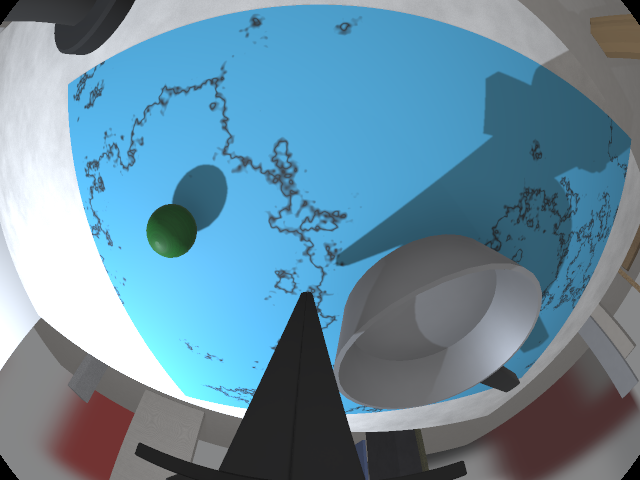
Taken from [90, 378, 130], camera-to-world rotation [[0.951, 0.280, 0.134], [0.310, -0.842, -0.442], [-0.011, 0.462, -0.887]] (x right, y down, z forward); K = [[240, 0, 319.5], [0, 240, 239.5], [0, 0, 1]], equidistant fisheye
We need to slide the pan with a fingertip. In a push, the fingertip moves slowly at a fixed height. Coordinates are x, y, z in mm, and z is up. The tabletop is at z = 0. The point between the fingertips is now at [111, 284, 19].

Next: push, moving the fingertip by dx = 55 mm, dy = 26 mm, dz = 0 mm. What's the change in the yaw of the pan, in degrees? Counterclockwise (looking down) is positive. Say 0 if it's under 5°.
-17

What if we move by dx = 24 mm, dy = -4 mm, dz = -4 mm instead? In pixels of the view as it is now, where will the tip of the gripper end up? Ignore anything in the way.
[340, 304]

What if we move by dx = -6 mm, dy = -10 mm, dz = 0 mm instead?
[294, 305]

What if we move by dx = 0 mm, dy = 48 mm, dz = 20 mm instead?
[335, 245]
